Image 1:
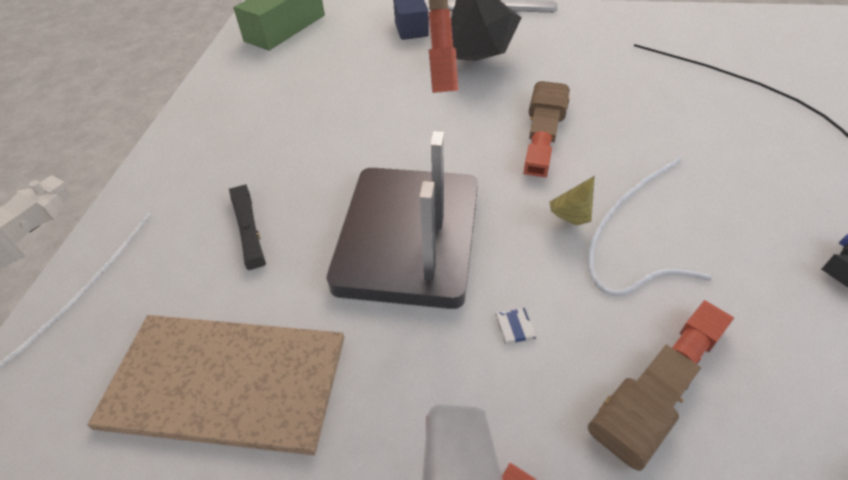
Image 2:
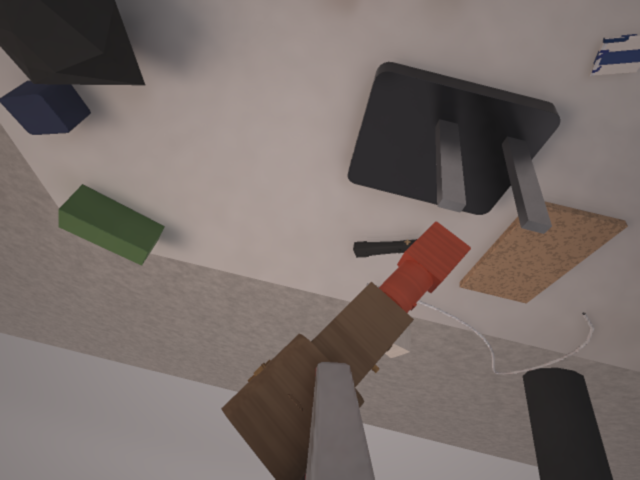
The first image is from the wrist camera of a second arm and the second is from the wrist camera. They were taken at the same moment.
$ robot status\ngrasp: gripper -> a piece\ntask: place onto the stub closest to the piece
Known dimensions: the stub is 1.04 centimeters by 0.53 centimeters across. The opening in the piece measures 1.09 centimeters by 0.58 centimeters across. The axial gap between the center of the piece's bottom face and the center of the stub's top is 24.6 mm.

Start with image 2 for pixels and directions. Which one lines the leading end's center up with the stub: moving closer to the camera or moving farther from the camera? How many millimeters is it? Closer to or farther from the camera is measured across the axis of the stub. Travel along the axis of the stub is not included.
farther, 5.4 mm
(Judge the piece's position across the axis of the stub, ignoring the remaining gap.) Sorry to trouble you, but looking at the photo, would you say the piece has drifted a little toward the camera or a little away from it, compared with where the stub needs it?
toward
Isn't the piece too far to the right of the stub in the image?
No
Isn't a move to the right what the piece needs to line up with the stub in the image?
Yes
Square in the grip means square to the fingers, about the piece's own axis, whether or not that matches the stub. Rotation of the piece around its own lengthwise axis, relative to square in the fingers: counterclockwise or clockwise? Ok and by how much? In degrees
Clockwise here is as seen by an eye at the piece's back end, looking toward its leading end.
clockwise, 4°
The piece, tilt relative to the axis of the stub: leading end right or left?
right
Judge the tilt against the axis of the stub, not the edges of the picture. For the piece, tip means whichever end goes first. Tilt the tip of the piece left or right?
Left
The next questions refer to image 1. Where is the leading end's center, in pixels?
(445, 91)
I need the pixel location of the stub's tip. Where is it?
(437, 138)
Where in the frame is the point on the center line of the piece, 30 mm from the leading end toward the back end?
(440, 25)
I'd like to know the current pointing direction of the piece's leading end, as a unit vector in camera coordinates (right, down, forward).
[0.09, 0.96, 0.26]
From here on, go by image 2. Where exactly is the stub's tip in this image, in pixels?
(451, 205)
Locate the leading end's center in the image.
(448, 240)
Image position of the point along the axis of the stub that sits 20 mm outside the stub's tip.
(453, 240)
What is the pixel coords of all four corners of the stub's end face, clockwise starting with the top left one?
(442, 198), (466, 204), (460, 212), (437, 206)
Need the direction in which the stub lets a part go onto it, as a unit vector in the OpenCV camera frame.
[0.19, -0.76, 0.62]
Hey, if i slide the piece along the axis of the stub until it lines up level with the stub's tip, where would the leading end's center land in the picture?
(445, 197)
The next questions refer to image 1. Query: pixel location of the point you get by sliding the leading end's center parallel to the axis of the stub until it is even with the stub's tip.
(445, 133)
